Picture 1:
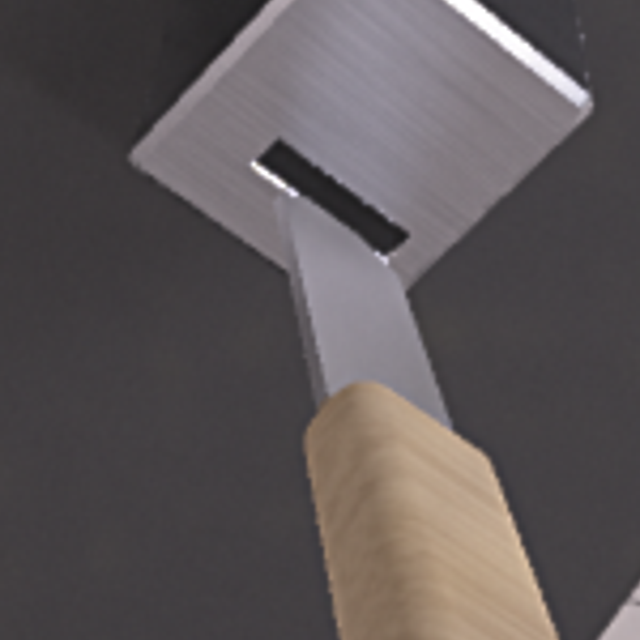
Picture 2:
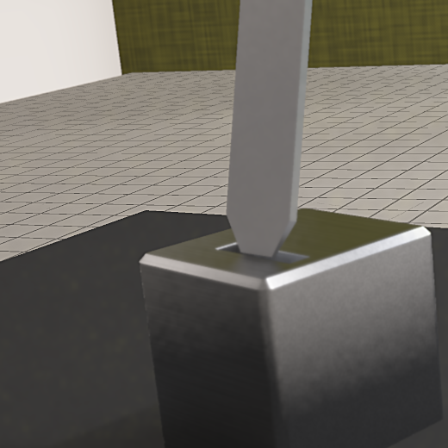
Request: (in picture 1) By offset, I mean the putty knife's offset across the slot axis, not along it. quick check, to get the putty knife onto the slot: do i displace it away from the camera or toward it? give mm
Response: toward the camera, 3.0 mm

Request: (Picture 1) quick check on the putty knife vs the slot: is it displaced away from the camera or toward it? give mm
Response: away from the camera, 3.0 mm

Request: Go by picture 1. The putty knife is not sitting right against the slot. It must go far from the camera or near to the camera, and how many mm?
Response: Near to the camera, by 3.0 mm.

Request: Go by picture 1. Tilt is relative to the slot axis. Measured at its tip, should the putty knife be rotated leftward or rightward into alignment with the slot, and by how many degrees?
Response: Rightward, 6.9°

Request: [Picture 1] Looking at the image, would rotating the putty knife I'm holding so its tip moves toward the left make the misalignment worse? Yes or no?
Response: Yes

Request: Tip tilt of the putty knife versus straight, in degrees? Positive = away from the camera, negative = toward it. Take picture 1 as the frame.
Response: +12.7°

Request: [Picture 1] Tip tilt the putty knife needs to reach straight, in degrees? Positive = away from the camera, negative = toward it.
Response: -12.7°

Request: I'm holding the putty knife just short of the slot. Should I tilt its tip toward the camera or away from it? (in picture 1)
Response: Toward the camera.
